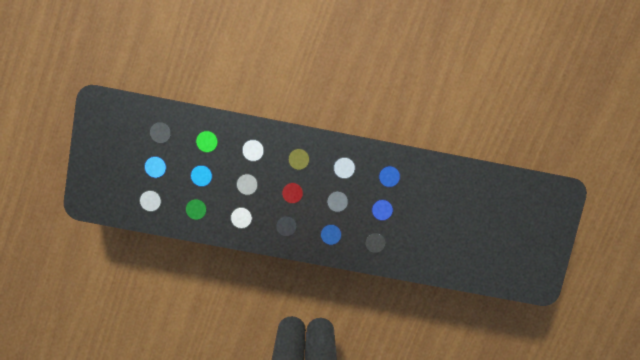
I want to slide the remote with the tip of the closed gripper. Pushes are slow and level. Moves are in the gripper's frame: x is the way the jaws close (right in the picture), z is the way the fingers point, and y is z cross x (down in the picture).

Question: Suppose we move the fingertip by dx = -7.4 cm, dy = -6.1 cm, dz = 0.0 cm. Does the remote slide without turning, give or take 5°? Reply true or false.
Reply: false

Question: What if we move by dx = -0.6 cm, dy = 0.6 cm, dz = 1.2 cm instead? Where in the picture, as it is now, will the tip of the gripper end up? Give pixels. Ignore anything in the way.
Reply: [290, 331]

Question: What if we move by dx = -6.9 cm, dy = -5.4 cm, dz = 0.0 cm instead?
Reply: [121, 182]

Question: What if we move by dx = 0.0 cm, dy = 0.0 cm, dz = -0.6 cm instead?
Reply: [305, 343]
